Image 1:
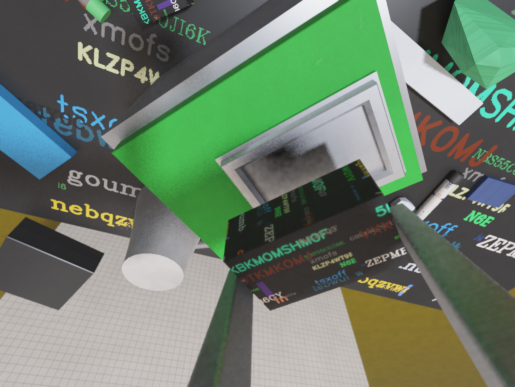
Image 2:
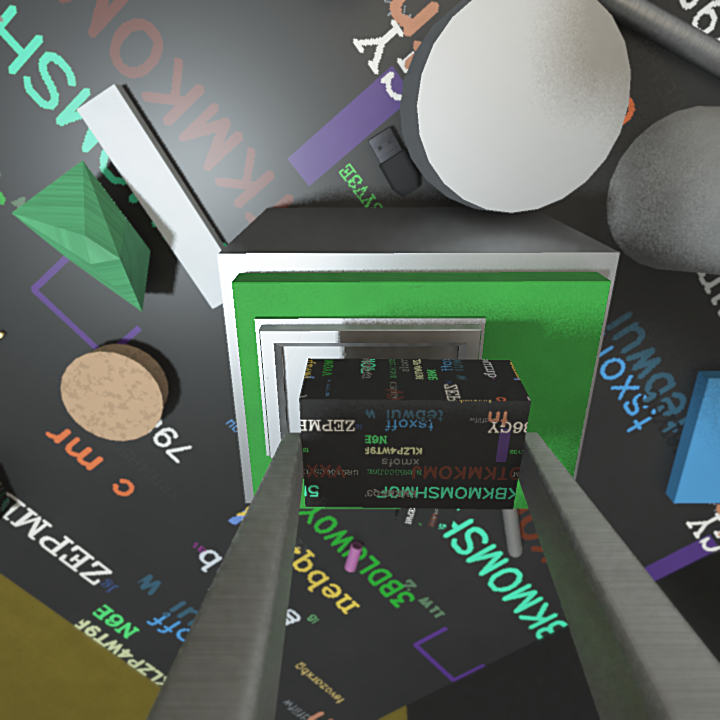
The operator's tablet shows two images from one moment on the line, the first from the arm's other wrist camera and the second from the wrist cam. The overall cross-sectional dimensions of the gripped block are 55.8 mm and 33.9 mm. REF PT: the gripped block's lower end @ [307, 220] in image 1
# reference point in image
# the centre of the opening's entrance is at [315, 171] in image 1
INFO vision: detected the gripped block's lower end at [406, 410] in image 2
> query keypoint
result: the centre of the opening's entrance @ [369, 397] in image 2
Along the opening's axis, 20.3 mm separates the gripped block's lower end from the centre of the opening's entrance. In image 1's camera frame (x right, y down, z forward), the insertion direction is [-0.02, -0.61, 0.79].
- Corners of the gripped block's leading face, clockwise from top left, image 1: [228, 219], [359, 158], [385, 221], [267, 267]
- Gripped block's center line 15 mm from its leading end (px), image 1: [313, 247]
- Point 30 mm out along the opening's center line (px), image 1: [330, 216]
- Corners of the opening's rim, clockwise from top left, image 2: [280, 348], [460, 348], [452, 442], [286, 443]
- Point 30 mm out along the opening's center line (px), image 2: [371, 447]
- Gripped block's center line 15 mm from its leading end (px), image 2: [409, 440]
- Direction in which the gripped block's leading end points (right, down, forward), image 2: [0.02, -0.46, 0.89]
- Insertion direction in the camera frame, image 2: [0.00, -0.41, 0.91]
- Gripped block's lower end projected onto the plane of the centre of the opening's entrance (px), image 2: [401, 380]
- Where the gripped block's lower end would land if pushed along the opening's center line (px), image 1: [300, 191]
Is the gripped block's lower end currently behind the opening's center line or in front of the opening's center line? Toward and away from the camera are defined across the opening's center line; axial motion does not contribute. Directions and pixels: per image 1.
Behind
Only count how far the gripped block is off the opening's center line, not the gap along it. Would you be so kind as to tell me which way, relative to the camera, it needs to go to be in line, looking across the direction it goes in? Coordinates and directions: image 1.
Toward the camera
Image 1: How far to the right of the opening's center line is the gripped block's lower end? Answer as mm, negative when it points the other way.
-8.9
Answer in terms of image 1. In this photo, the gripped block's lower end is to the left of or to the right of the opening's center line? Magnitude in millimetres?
Left, 8.9 mm
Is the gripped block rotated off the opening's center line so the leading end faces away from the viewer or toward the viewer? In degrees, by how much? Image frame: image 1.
Away, 3°
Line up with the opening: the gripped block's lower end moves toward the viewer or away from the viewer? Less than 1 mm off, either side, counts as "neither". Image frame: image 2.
Away
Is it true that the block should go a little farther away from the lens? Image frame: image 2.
Yes
